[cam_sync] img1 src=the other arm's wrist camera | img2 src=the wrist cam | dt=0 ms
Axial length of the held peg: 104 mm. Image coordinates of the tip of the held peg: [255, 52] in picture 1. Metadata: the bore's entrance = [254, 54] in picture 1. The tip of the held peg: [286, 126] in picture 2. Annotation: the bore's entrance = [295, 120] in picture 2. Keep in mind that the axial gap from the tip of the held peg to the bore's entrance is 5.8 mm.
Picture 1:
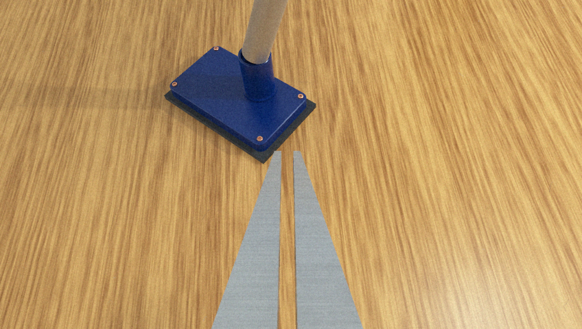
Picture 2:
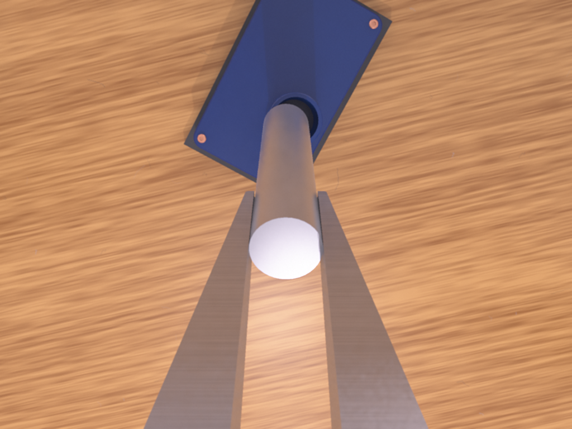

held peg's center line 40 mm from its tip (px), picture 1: [267, 13]
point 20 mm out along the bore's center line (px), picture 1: [251, 34]
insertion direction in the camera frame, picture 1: [0.05, 0.50, 0.86]
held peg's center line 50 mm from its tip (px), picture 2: [286, 170]
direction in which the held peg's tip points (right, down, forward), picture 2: [0.00, -0.50, 0.86]
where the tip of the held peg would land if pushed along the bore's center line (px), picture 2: [285, 125]
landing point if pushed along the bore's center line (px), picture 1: [256, 58]
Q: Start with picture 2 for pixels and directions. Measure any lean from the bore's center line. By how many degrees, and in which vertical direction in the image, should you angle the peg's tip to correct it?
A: 18.9° down
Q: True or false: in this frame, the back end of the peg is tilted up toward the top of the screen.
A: False
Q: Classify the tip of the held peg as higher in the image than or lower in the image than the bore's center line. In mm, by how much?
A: lower, 2.5 mm
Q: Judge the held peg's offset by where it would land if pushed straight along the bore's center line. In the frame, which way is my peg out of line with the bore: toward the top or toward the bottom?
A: bottom
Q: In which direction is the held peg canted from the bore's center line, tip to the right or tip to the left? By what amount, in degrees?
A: right, 0.5°
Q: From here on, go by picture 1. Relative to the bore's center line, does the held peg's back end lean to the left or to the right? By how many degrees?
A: right, 17.7°
